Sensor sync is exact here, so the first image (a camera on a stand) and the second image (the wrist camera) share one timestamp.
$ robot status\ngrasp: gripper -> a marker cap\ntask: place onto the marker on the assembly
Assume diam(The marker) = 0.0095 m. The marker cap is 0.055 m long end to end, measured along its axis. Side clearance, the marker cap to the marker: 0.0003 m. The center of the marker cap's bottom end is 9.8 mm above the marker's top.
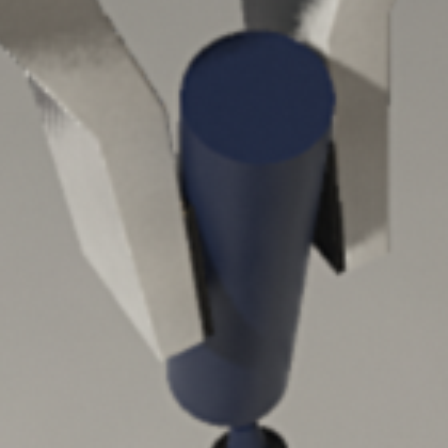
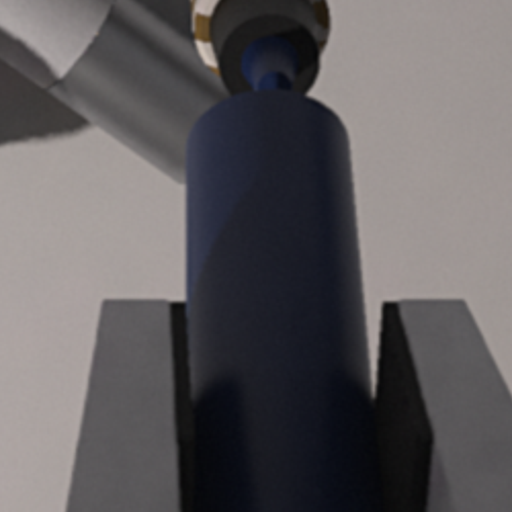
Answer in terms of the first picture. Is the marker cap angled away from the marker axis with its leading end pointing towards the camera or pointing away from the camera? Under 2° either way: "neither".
away
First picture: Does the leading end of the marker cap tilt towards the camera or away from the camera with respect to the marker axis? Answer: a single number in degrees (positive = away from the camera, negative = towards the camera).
18.9
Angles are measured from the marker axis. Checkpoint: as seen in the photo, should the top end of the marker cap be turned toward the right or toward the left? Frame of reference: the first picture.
left
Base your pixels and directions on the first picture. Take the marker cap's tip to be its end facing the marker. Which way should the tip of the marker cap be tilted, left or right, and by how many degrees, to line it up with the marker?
Right, 6.1 degrees
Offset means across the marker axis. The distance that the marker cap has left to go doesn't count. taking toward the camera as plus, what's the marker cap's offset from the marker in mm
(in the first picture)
+1 mm
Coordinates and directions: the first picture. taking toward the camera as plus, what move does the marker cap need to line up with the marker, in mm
-1 mm
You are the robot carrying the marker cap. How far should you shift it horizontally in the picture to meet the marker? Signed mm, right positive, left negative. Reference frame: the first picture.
+1 mm
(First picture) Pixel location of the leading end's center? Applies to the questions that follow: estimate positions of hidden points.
(227, 370)
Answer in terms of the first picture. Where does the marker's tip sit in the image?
(243, 421)
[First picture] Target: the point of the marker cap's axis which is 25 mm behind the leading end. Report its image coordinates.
(239, 260)
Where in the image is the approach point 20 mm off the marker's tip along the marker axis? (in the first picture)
(222, 289)
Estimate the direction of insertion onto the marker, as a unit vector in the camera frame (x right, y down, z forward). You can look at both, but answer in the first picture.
[0.09, 0.75, 0.65]
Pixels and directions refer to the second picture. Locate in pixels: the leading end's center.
(267, 148)
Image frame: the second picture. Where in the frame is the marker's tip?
(274, 87)
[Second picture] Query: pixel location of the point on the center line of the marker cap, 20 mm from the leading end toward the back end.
(277, 349)
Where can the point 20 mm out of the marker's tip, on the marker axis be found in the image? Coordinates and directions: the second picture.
(295, 192)
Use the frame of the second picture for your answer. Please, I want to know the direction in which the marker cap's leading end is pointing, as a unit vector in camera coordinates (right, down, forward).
[0.02, -0.75, 0.67]
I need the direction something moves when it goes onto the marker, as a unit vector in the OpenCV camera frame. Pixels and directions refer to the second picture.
[0.00, -0.48, 0.88]
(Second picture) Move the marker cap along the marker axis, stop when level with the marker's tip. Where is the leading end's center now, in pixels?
(258, 100)
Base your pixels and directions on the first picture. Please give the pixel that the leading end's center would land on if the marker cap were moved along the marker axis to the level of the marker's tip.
(237, 433)
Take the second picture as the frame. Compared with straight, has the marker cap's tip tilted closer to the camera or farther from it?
Closer to the camera.
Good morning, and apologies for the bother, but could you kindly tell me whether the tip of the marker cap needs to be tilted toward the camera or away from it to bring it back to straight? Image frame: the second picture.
Away
